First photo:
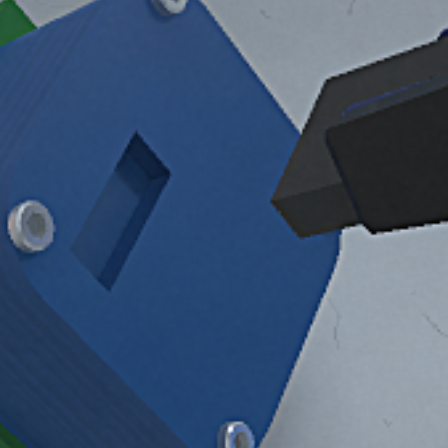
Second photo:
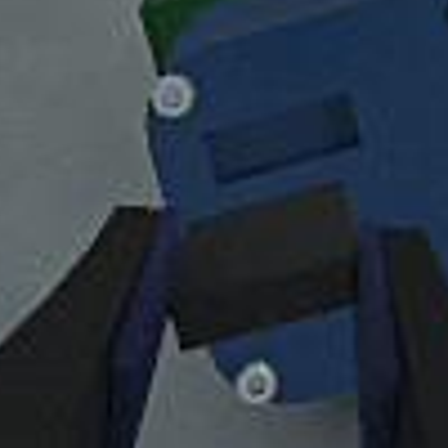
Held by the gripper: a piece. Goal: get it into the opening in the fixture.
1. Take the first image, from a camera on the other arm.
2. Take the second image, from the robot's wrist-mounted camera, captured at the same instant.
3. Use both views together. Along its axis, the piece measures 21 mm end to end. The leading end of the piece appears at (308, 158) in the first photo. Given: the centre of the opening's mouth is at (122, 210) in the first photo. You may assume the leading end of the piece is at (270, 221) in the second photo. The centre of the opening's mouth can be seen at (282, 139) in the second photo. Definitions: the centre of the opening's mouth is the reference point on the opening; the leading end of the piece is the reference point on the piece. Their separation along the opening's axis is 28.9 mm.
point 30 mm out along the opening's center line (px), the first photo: (320, 153)
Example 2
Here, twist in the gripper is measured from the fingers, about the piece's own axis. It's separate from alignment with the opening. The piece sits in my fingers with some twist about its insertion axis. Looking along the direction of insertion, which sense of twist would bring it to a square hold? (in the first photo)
Clockwise
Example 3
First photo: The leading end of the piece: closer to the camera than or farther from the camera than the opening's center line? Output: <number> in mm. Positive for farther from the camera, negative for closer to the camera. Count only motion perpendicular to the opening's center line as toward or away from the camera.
-0.8
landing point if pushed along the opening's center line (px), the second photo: (277, 138)
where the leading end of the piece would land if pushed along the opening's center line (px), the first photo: (119, 212)
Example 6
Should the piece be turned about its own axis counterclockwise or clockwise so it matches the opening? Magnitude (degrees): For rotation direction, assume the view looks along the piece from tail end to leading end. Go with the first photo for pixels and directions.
0°
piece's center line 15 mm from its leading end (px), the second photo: (266, 278)
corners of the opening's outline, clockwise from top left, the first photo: (135, 130), (171, 173), (109, 293), (69, 250)
